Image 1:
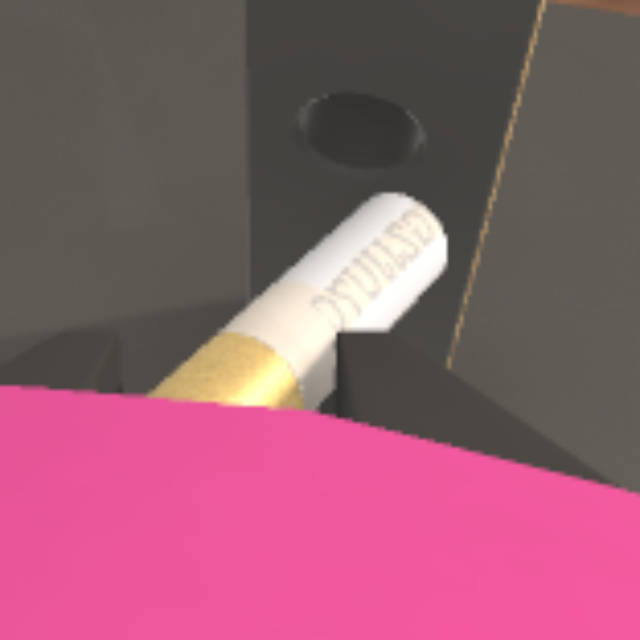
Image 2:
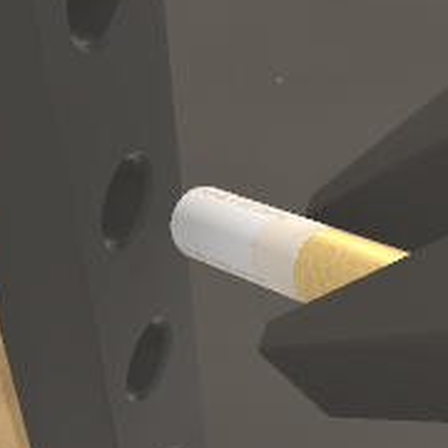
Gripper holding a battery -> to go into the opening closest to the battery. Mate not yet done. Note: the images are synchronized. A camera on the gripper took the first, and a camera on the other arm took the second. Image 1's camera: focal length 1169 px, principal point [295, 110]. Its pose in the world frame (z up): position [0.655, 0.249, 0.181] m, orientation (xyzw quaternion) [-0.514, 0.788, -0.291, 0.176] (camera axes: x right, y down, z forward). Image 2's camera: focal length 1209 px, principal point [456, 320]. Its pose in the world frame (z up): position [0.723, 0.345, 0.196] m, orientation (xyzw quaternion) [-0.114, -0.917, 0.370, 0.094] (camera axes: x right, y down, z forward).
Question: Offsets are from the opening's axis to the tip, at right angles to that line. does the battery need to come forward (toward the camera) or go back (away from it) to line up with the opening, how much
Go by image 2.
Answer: forward, 8.3 mm

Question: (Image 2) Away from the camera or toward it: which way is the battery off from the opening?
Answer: away

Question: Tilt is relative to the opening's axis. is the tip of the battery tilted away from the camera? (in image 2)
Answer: yes

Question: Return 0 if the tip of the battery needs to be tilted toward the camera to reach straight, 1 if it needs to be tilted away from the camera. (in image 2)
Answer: 0

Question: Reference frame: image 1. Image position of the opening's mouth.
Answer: [359, 138]

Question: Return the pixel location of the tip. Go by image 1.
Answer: [403, 237]

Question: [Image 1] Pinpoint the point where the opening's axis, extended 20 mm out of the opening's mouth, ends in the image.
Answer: [328, 302]

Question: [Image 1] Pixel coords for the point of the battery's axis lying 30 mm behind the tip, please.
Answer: [237, 400]

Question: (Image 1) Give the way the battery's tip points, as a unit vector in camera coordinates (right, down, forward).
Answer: [0.54, -0.37, 0.76]

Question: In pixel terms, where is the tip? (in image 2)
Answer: [200, 221]

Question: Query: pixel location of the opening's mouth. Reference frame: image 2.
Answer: [128, 202]

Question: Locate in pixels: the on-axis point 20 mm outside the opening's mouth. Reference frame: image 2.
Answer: [261, 241]

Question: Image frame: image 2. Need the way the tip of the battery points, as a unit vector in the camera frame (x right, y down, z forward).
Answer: [-0.72, -0.27, 0.65]

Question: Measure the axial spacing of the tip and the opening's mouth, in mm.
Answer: 7.5 mm

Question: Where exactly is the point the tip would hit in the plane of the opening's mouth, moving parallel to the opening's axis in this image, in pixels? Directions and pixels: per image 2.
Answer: [153, 207]

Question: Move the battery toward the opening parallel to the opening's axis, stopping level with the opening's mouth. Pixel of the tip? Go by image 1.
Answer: [411, 179]

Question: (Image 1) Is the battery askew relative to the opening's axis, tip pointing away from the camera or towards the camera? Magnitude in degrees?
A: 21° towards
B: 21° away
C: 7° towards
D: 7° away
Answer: B
